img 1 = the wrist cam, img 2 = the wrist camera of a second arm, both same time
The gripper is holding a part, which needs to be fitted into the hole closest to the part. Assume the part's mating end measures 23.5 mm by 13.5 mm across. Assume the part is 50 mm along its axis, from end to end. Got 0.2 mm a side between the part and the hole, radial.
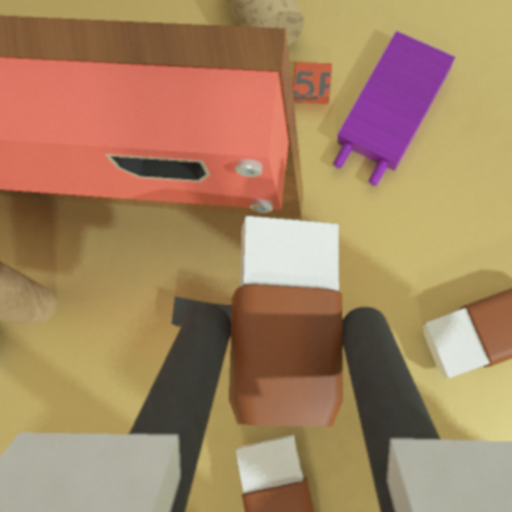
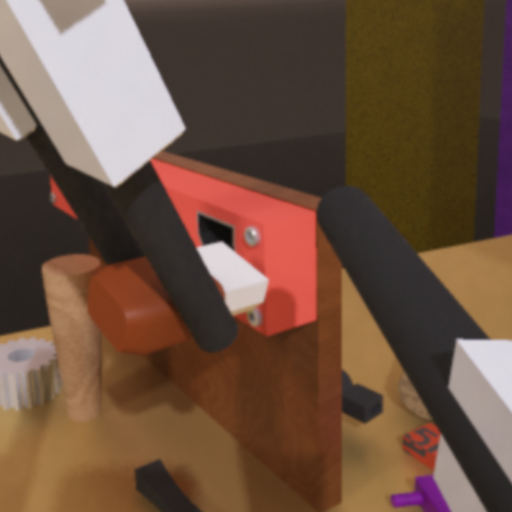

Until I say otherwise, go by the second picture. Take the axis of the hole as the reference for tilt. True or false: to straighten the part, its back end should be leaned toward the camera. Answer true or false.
false
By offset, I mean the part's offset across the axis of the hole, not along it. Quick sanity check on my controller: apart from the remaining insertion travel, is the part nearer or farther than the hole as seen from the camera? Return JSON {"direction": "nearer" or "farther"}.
{"direction": "nearer"}
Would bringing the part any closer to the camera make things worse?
Yes
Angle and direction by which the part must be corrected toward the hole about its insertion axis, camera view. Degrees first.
16° counterclockwise
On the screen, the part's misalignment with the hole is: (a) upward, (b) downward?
(b) downward
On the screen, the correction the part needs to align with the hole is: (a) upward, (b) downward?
(a) upward
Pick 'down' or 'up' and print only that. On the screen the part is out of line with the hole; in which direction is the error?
down
